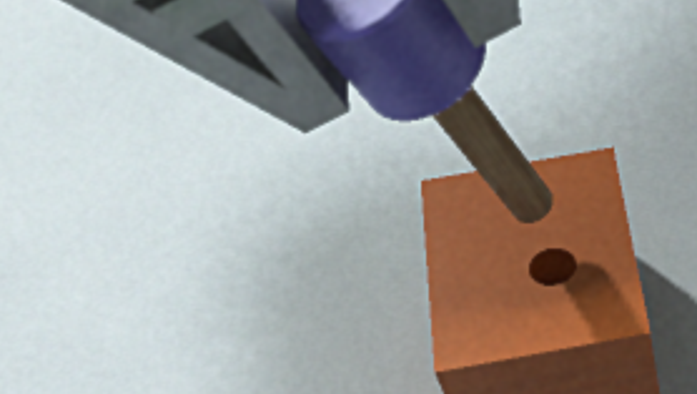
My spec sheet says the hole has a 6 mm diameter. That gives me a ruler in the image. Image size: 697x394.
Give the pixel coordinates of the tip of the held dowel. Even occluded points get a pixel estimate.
[535, 207]

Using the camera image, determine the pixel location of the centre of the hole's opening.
[552, 266]

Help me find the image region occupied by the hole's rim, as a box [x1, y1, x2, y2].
[528, 248, 576, 285]

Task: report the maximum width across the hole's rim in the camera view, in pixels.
49 px

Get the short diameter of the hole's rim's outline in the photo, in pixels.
37 px

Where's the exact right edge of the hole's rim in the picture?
[576, 260]

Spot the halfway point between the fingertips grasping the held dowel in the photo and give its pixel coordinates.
[407, 42]

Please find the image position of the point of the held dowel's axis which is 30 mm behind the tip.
[409, 45]

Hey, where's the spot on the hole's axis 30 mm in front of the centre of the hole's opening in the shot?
[506, 83]

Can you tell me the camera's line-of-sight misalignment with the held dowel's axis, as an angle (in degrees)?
42 degrees

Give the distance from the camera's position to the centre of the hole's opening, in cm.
15.6 cm

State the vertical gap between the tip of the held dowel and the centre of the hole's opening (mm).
6.9 mm

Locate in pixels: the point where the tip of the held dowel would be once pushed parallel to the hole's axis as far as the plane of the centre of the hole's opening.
[544, 244]

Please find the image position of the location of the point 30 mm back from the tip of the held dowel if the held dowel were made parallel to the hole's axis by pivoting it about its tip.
[484, 7]

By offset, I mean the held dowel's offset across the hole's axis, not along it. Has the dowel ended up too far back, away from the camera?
Yes

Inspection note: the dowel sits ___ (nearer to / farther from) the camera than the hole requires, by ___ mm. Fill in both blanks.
Farther from, 3.8 mm

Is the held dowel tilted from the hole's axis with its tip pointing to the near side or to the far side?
far side

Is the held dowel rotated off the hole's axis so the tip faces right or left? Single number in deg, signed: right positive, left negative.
16

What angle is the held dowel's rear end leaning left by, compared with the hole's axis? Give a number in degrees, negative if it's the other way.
16
